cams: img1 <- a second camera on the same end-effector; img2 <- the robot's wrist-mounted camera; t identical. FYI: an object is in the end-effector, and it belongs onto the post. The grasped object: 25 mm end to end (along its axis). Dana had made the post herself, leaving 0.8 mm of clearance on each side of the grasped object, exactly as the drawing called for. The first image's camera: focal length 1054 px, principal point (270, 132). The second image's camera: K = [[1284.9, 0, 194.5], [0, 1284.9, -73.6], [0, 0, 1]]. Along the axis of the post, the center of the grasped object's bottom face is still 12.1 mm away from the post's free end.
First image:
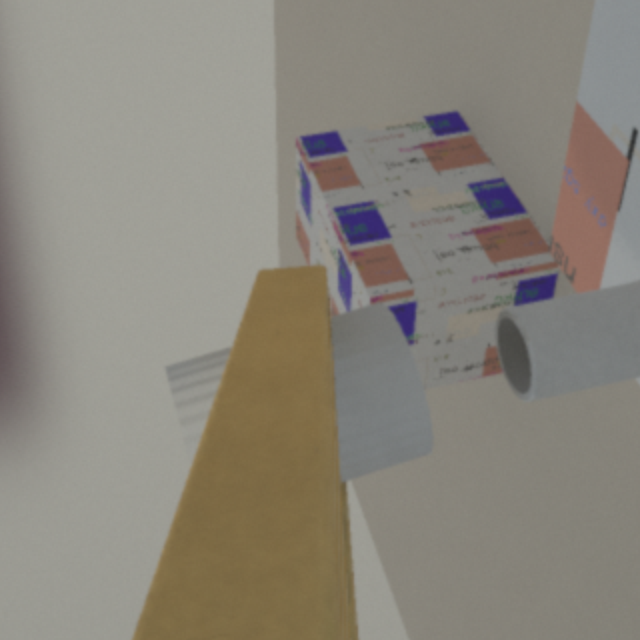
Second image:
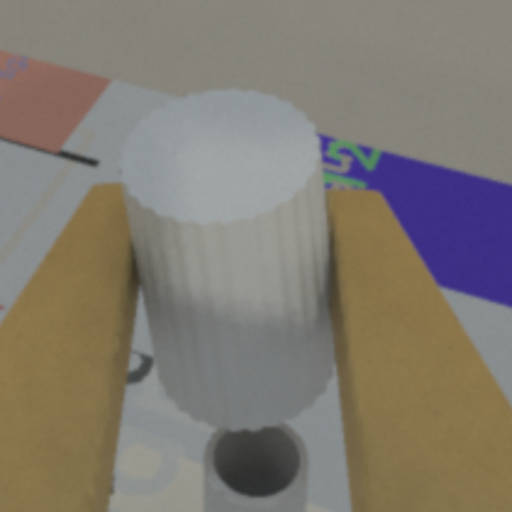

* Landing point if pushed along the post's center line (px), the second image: (244, 437)

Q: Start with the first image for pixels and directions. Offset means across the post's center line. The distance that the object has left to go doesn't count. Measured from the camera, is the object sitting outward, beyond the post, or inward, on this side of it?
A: Outward

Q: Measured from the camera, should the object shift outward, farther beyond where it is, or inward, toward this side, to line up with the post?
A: Inward
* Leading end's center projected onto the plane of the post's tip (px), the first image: (505, 355)
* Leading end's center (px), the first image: (403, 377)

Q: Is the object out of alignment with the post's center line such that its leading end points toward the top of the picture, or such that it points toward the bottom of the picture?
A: Up

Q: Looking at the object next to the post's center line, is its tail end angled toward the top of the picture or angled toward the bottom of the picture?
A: Down
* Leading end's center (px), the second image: (246, 354)
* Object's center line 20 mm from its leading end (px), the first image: (228, 431)

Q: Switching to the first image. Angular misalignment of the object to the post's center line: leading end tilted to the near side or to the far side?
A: Near side

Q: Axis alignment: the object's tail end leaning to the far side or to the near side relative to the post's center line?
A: Far side
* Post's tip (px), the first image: (514, 355)
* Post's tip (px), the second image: (256, 458)
